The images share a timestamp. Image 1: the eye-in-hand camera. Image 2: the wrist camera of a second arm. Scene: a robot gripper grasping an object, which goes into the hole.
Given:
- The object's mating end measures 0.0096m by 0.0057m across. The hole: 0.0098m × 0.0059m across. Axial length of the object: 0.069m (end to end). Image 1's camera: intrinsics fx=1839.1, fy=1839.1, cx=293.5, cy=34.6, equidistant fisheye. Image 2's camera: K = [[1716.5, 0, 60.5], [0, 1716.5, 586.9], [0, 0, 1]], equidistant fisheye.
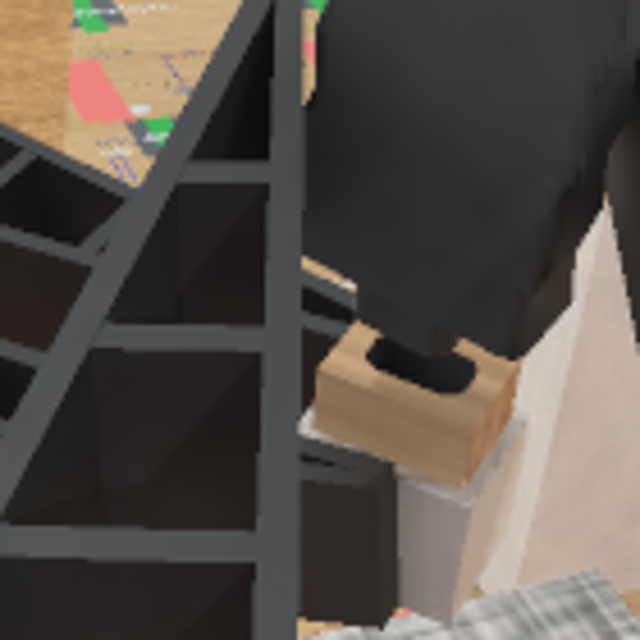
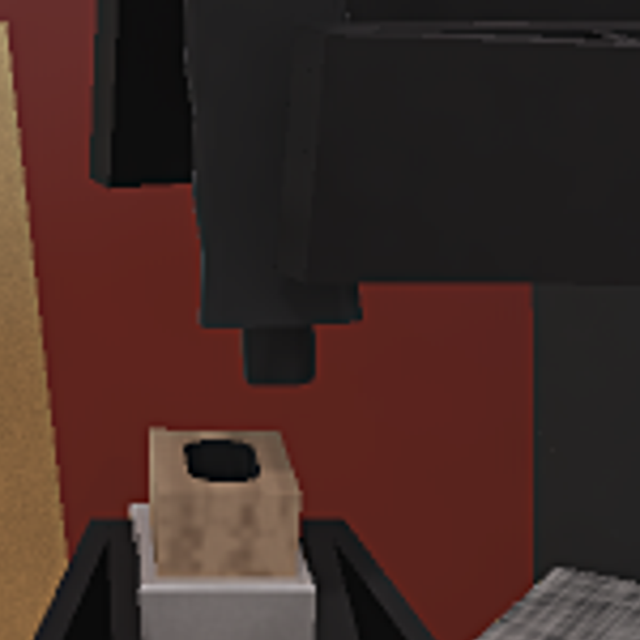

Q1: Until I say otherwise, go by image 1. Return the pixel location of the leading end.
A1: [406, 323]
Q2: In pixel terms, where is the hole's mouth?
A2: [421, 363]
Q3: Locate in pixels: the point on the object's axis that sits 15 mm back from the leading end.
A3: [446, 179]
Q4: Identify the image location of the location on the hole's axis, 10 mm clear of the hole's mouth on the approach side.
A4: [434, 275]
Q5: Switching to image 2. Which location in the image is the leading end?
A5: [278, 373]
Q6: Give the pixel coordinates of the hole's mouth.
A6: [221, 460]
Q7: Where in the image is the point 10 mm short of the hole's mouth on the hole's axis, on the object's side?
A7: [225, 343]
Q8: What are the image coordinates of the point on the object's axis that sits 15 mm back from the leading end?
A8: [270, 188]
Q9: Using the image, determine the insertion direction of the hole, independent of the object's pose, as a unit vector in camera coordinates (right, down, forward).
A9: [0.00, 0.91, 0.41]
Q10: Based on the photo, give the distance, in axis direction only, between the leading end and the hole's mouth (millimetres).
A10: 7.6
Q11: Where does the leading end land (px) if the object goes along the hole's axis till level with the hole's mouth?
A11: [274, 461]
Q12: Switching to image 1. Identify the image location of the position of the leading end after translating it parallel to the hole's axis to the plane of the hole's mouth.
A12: [397, 390]
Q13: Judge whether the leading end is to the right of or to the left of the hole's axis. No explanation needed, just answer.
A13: left
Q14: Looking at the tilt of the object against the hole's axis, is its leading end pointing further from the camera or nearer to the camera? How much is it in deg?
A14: 2 degrees nearer
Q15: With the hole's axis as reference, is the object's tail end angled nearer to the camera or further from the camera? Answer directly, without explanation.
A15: further
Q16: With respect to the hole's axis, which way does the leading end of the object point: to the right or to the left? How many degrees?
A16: 6 degrees left
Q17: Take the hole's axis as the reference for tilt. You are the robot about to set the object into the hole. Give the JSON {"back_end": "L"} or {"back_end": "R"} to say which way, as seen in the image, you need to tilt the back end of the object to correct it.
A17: {"back_end": "L"}
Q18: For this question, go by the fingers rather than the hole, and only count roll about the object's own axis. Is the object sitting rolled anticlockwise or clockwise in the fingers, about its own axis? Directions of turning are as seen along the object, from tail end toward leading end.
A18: clockwise
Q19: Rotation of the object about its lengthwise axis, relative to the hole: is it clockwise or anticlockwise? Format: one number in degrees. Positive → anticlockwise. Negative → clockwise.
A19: -4
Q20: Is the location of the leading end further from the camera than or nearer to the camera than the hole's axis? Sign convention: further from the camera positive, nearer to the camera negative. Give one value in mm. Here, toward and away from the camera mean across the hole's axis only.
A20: -4.0
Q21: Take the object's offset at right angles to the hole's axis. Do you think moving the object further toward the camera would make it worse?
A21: Yes
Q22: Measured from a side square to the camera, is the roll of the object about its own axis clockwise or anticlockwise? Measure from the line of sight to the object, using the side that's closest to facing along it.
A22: clockwise
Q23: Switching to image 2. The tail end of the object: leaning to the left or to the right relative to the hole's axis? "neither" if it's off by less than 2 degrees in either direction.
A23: left
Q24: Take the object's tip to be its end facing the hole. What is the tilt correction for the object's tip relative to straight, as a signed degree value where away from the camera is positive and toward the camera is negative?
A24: +4°
